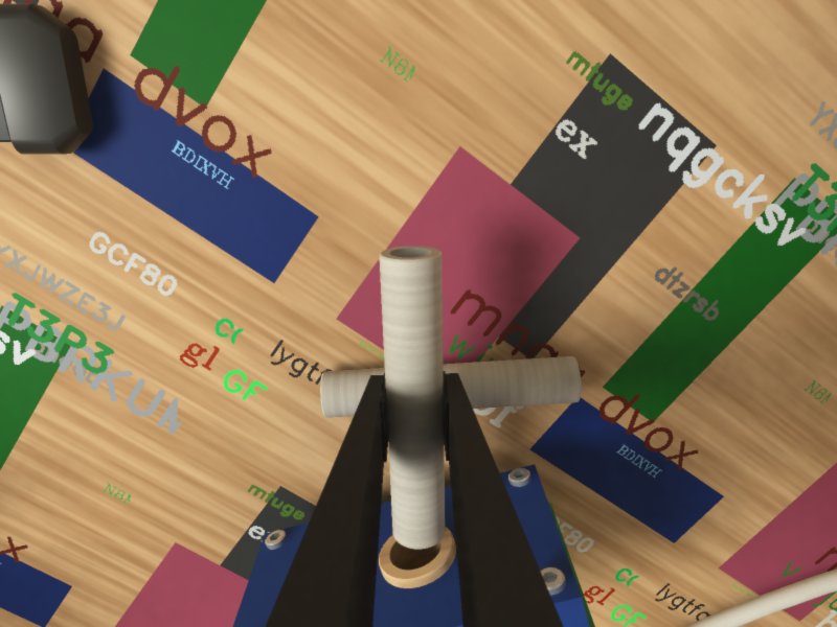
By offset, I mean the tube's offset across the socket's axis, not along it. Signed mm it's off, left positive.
-2.5 mm
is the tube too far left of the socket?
no
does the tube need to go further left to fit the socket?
yes
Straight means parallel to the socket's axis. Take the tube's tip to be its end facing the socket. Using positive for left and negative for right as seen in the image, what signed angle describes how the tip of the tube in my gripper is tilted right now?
15°
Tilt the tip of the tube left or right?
Right
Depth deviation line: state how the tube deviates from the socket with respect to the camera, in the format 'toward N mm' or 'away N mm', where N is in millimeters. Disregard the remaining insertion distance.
away 3.7 mm
